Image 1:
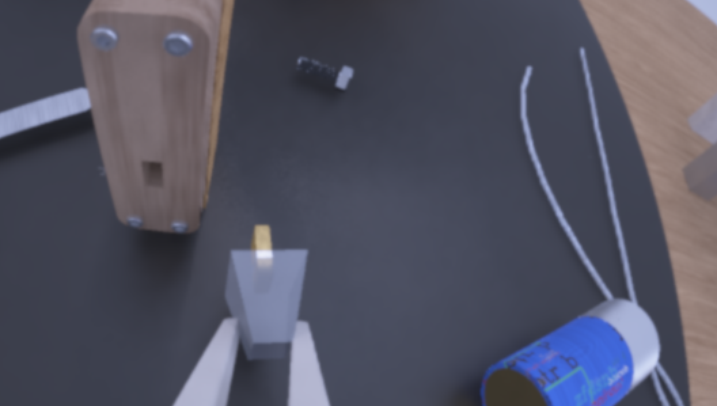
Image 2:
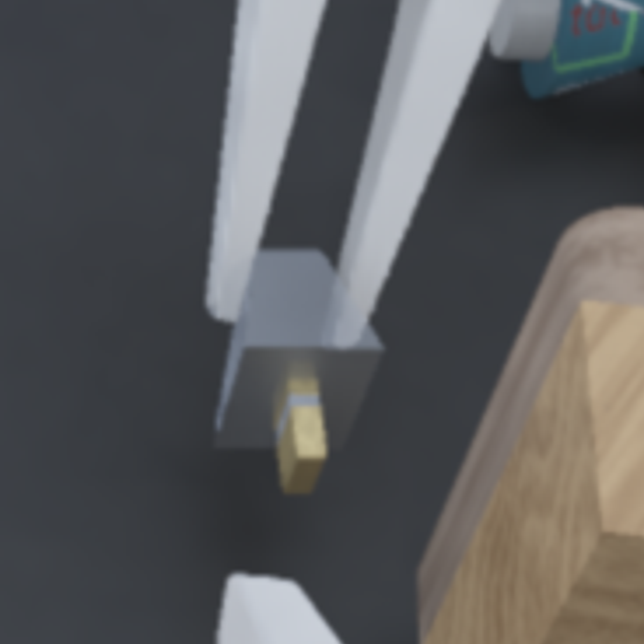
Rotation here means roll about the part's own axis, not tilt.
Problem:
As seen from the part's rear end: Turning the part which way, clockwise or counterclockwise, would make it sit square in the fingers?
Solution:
Counterclockwise
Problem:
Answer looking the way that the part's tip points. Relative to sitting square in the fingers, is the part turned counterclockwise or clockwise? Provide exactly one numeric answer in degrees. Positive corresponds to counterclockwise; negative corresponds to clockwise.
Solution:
-10
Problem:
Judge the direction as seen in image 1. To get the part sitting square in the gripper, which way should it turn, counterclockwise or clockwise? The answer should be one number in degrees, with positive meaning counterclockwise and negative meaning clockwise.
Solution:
10
